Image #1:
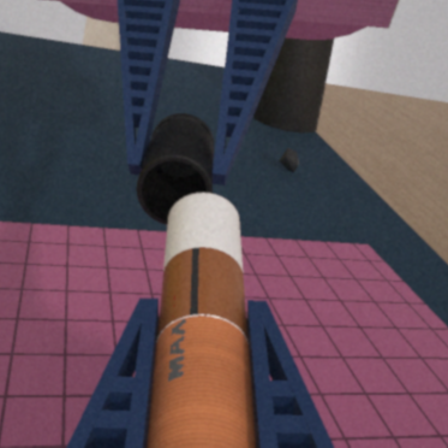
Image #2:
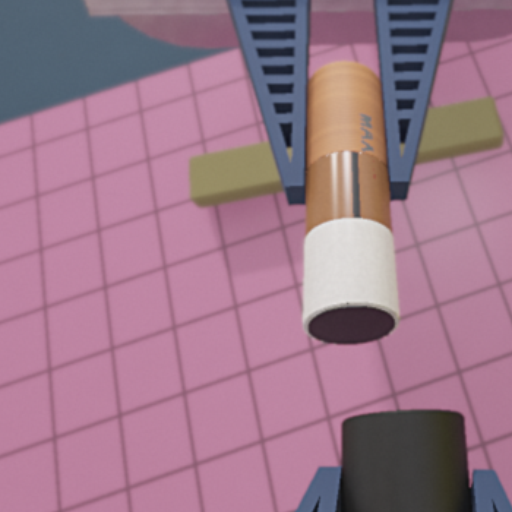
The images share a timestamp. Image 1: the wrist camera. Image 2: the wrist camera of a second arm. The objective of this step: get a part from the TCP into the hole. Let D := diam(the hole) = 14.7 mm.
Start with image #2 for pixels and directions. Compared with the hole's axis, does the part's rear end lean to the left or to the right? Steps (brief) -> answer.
Tip at (351, 327)
50 mm back along its center line: (344, 86)
If it were straight, that would be at (350, 51)
The difference has a component of 7.8 px to the left
At about 5.27 px/mm, that's 7.8 / 5.27 = 1.5 mm
Its rear end leans asin(1.5 / 50) = 2° that way, so its tip points to the right
So: Left

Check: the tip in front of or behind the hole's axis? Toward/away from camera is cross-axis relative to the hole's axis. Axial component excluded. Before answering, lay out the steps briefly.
Image #2: tip at (351, 327), hole at (402, 417)
Image #1: tip at (203, 220), hole at (174, 191)
Let g be the gap along the axis, d the offset away from image #2's camera, and s the offset to the right in image #2
s ≈ -7.0 mm
In image #2 it looks 12.5 mm out along the axis: 0.99 g - 0.11 d = 12.5
In image #1 it looks 4.4 mm out along the axis: 0.47 g + 0.87 d + 0.12 s = 4.4
Solving: g = 12.5 mm, d = -0.8 mm
So: In front

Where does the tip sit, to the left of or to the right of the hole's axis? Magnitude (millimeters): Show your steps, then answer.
Tip at (351, 327), hole at (402, 417)
Gap along the axis ≈ 12.5 mm
Pushed straight in, it lands at (352, 419)
Its miss has a component of 50.6 px to the left
Scale that way ≈ 7.23 px/mm
Offset = 50.6 / 7.23 = 7.0 mm
So: 7.0 mm left

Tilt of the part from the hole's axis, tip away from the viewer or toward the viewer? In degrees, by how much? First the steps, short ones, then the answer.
Tip at (351, 327)
50 mm back along its center line: (344, 86)
If it were straight, that would be at (350, 51)
The difference has a component of 29.9 px away from the viewer
At about 3.02 px/mm, that's 29.9 / 3.02 = 9.9 mm
Its rear end leans asin(9.9 / 50) = 11° that way, so its tip points toward the viewer
So: 11° toward
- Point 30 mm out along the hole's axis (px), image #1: (159, 278)
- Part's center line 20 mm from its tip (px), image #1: (202, 306)
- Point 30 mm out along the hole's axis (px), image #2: (394, 216)
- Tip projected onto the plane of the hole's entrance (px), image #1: (205, 190)
